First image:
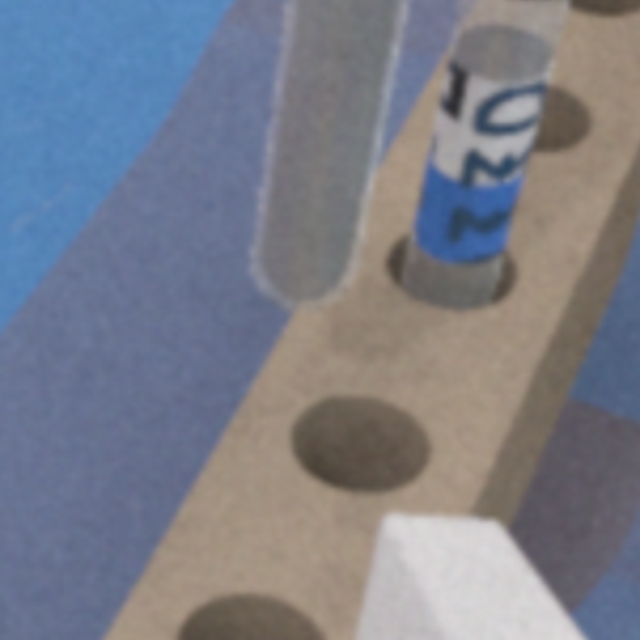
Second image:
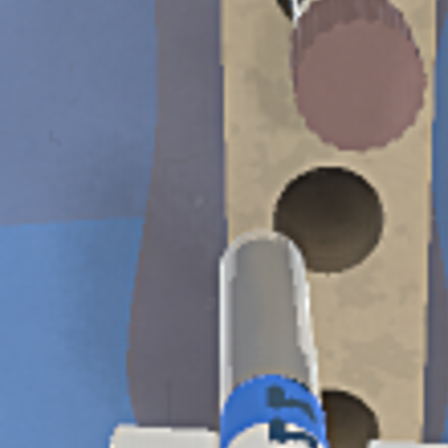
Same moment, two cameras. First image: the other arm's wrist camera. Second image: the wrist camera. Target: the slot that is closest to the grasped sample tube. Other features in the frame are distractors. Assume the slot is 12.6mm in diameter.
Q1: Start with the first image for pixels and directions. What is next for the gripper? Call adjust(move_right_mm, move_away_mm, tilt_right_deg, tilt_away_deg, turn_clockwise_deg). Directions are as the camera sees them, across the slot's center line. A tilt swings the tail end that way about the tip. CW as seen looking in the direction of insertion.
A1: adjust(7.5, -2.3, 0, 0, 0)
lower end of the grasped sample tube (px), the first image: [298, 298]
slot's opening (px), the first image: [360, 443]
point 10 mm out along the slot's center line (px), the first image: [377, 360]
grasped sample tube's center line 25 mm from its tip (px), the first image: [339, 48]
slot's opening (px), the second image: [328, 220]
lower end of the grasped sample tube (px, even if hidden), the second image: [261, 258]
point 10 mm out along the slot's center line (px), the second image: [333, 251]
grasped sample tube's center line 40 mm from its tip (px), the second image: [271, 422]
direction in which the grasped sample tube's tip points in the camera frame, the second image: [-0.03, -0.50, 0.86]
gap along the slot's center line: 13 mm
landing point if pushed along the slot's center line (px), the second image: [258, 217]
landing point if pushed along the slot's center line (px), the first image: [279, 412]
